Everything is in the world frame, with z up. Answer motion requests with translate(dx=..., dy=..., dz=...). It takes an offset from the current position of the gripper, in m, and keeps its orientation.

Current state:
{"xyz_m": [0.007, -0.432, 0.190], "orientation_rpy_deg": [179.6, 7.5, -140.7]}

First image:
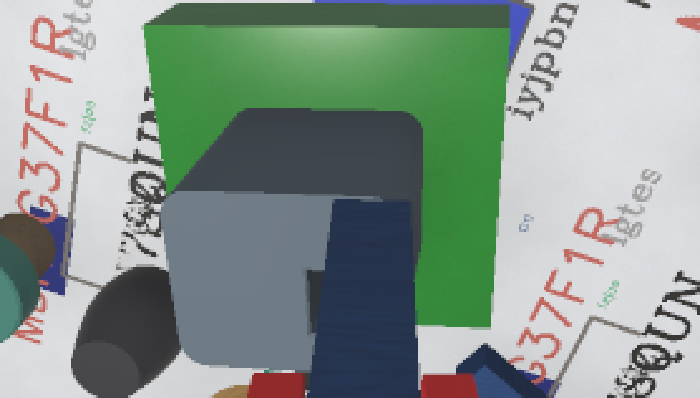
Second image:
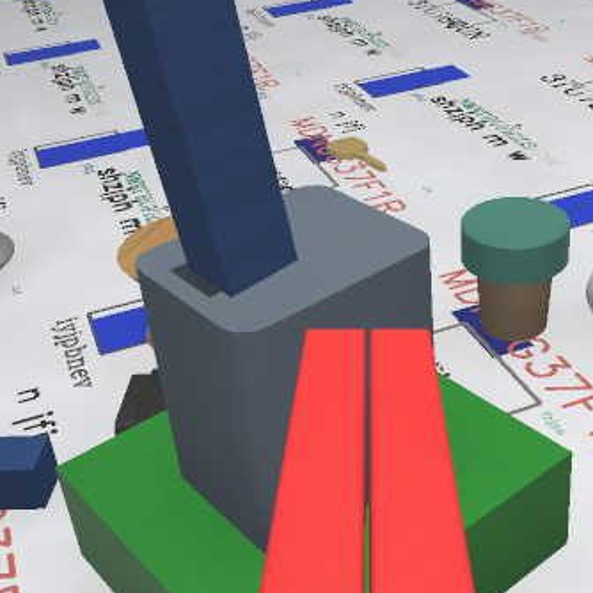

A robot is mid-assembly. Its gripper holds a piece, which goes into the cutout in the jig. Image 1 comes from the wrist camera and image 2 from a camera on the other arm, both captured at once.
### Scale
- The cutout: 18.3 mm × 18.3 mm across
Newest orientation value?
[179.6, 7.5, -140.7]
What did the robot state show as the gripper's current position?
[0.007, -0.432, 0.190]
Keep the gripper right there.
translate(dx=0.000, dy=0.000, dz=0.000)
